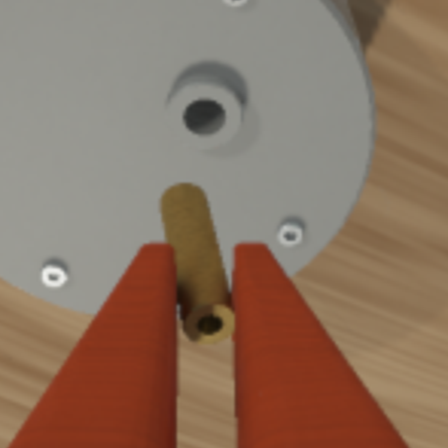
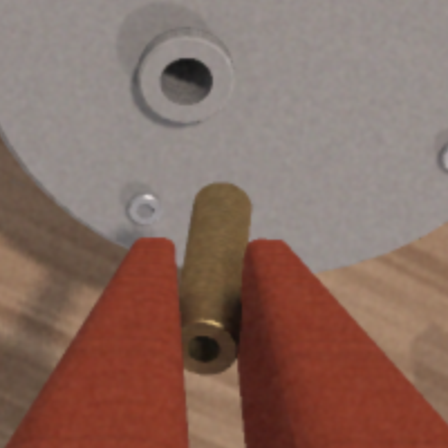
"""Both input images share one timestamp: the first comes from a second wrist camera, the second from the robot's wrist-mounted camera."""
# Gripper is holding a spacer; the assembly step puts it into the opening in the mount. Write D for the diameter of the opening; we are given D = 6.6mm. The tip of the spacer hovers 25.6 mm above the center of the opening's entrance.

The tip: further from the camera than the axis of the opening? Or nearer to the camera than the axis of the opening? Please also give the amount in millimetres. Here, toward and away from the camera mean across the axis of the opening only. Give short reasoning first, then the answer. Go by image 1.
Image 1: tip at (183, 202), opening at (204, 117)
Image 2: tip at (222, 207), opening at (186, 81)
Let g be the gap along the axis, d the offset away from image 1's camera, and s the offset to the right in image 1
s ≈ -3.0 mm
In image 1 it looks 11.1 mm out along the axis: 0.51 g + 0.86 d + 0.02 s = 11.1
In image 2 it looks 13.7 mm out along the axis: 0.45 g - 0.89 d - 0.11 s = 13.7
Solving: g = 25.5 mm, d = -2.1 mm
So: 2.1 mm nearer
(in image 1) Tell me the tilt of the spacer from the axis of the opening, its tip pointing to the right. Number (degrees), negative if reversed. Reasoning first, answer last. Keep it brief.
Tip at (183, 202)
20 mm back along its center line: (204, 300)
If it were straight, that would be at (181, 302)
The difference has a component of 23.1 px to the right
At about 8.79 px/mm, that's 23.1 / 8.79 = 2.6 mm
Its tail end leans asin(2.6 / 20) = 7° that way, so its tip points to the left
So: -7
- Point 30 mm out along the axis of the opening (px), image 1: (206, 236)
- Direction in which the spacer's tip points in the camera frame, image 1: [-0.16, -0.40, 0.90]
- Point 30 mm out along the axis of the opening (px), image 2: (197, 211)
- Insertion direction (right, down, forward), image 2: [0.00, -0.46, 0.89]
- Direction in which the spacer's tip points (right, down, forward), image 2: [0.13, -0.46, 0.88]
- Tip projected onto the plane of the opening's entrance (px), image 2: (209, 97)
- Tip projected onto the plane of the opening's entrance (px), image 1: (185, 105)
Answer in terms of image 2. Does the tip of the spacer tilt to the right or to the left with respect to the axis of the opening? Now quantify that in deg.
8 degrees right
